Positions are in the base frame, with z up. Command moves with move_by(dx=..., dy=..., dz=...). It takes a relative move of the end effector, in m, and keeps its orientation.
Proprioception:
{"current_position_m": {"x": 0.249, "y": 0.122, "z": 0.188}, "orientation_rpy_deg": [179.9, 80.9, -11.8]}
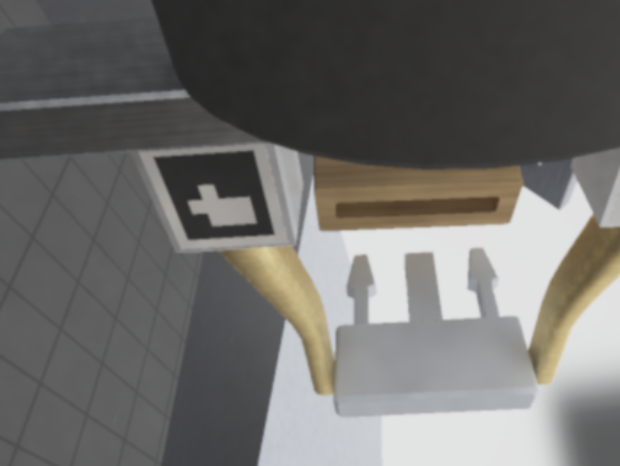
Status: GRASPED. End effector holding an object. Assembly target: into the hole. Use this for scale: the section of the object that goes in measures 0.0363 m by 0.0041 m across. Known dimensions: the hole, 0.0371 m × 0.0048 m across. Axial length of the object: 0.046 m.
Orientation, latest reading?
[179.9, 80.9, -11.8]
